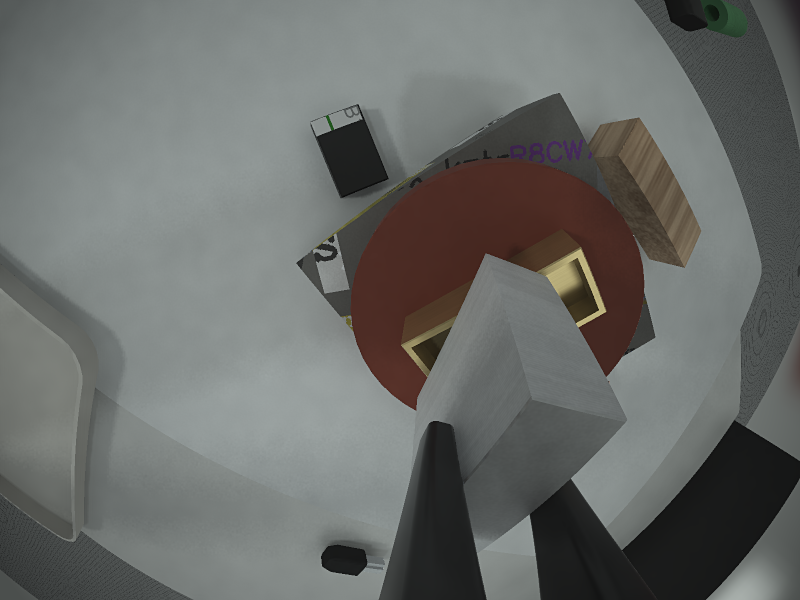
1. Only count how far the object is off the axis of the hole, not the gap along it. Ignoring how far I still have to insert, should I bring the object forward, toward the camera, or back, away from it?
I should bring it forward.
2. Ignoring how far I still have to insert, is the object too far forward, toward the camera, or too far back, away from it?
It's too far back.
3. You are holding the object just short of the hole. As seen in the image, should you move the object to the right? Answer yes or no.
Yes
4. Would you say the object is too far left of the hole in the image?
Yes
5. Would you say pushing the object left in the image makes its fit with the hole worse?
Yes
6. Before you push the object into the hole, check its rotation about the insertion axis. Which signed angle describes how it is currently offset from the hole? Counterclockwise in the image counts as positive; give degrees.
+37°
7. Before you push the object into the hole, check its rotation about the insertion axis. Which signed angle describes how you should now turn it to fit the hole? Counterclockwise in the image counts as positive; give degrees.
-37°
